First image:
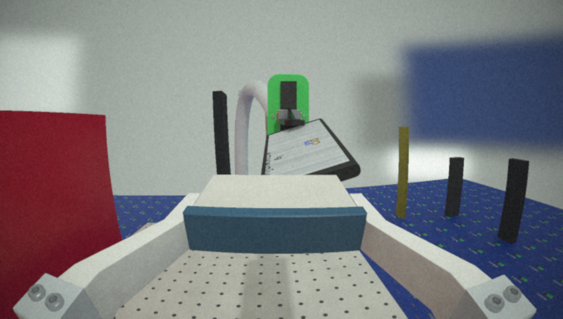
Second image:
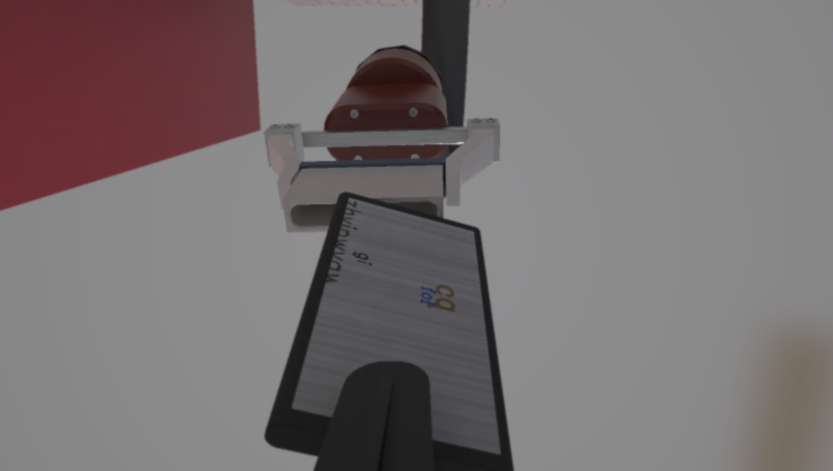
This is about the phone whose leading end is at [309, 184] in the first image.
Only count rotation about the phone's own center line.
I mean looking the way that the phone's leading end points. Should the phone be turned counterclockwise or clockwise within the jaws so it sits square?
counterclockwise
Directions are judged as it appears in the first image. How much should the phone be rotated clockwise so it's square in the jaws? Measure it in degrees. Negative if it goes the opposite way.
18.7
